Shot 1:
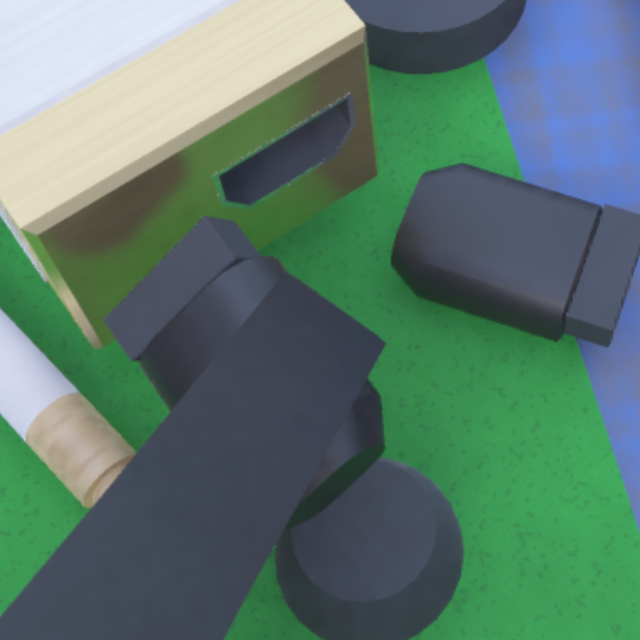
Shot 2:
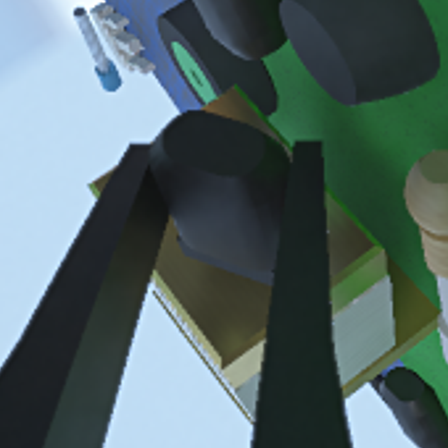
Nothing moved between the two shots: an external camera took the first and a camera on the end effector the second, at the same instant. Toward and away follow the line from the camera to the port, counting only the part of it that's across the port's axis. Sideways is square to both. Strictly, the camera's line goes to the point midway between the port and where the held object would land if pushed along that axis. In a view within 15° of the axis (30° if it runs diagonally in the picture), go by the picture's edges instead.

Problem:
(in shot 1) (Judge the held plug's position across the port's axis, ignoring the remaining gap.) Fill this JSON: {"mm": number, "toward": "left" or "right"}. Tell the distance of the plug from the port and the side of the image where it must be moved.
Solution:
{"mm": 23, "toward": "right"}
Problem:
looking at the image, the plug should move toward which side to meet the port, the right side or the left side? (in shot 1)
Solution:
the right side
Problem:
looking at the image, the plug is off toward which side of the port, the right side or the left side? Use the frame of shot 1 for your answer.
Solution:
the left side
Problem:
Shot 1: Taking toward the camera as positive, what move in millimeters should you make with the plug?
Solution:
-4 mm
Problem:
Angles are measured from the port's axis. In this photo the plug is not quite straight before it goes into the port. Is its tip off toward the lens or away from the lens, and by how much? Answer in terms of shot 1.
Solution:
Toward the lens, 2°
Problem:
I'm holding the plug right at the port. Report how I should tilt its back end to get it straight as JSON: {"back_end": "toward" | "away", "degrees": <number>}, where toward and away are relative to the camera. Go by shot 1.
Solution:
{"back_end": "toward", "degrees": 2}
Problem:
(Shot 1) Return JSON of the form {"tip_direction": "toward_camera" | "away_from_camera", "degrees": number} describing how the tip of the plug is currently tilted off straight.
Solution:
{"tip_direction": "toward_camera", "degrees": 2}
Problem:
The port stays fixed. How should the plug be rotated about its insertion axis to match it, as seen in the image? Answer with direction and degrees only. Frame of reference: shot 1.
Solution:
clockwise 31 degrees
